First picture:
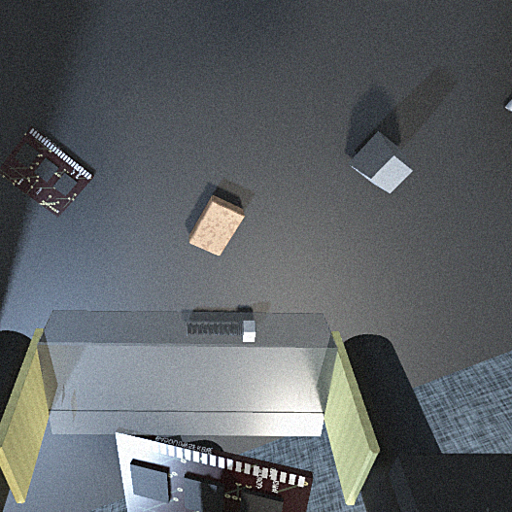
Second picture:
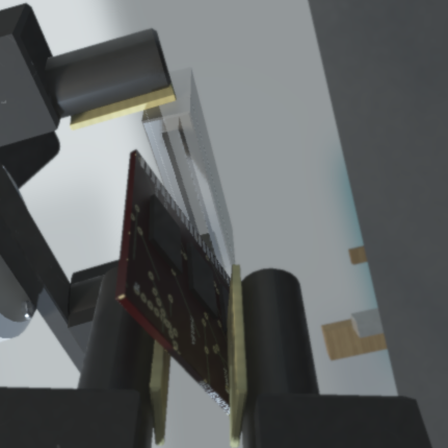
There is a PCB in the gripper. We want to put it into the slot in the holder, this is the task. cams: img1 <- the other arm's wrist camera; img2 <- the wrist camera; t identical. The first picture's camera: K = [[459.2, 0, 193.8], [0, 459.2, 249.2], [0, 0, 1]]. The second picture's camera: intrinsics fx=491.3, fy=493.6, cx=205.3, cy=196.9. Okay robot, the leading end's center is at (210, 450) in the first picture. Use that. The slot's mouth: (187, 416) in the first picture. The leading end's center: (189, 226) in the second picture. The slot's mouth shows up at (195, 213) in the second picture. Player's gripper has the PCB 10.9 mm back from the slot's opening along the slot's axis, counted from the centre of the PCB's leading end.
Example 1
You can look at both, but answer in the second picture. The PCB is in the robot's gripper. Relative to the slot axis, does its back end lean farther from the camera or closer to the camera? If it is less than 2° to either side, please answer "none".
closer
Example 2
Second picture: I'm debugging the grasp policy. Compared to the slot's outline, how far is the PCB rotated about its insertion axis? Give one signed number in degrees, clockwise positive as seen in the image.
-15°
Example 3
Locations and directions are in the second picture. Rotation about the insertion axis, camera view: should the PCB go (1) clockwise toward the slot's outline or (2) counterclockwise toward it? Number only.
1
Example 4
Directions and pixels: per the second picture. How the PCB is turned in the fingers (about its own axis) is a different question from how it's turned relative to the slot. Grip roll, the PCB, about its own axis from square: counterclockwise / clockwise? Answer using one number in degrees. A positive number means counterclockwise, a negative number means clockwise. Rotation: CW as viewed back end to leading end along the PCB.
30
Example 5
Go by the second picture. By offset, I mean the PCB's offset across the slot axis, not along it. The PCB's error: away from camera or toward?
Toward the camera.
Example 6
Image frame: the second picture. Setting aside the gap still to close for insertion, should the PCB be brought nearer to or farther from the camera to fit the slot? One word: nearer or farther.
farther
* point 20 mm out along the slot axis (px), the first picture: (186, 476)
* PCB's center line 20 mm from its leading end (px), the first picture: (209, 500)
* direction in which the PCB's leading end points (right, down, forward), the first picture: [-0.01, -0.86, -0.52]
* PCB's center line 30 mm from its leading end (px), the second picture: (197, 333)
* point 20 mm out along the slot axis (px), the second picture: (194, 272)
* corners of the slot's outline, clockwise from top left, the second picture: (161, 132), (178, 129), (222, 277), (208, 279)
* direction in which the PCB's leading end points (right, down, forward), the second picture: [-0.07, -0.58, 0.81]
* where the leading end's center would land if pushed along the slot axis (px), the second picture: (190, 196)
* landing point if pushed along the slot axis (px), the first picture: (211, 416)
